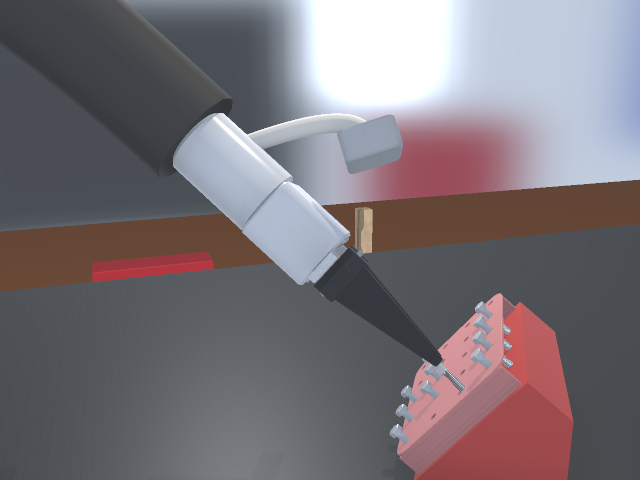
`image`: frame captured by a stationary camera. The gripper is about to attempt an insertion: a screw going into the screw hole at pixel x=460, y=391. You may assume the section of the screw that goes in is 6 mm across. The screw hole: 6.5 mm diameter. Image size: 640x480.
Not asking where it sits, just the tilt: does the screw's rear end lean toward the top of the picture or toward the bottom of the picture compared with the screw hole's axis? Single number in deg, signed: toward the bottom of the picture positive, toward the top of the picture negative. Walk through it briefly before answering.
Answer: Tip at (463, 390)
20 mm back along its center line: (442, 369)
If it were straight, that would be at (442, 371)
The difference has a component of 1.8 px toward the top of the picture
At about 1.41 px/mm, that's 1.8 / 1.41 = 1.3 mm
Its rear end leans asin(1.3 / 20) = 4° that way, so its tip points toward the bottom of the picture
Answer: -4
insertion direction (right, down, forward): [0.76, 0.65, -0.01]
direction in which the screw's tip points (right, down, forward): [0.70, 0.68, -0.23]
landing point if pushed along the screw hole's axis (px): (473, 398)
